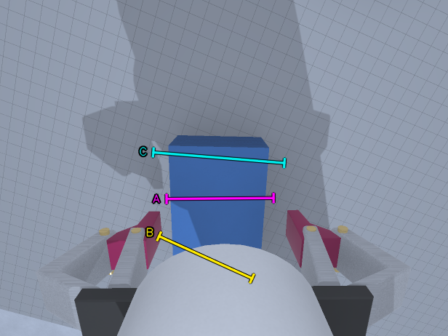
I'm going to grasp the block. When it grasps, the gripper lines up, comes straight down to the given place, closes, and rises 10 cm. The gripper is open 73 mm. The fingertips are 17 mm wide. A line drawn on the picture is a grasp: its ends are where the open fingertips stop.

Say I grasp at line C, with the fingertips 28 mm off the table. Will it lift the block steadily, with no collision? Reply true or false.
true
